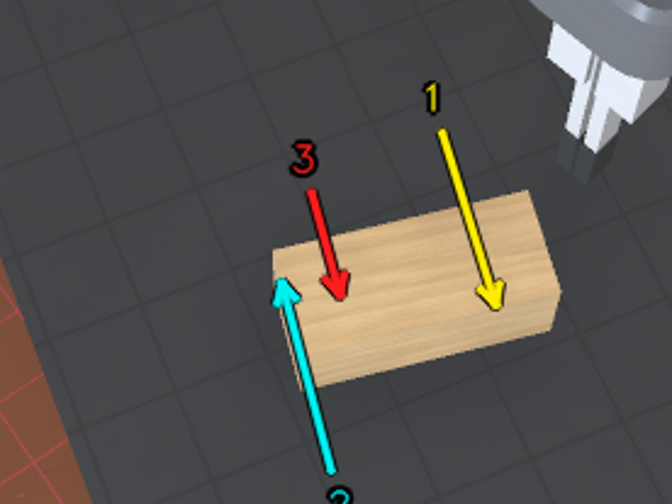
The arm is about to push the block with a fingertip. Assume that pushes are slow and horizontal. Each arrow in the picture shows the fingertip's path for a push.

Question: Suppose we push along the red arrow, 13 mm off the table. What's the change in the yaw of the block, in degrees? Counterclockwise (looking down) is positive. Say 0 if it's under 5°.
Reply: 21
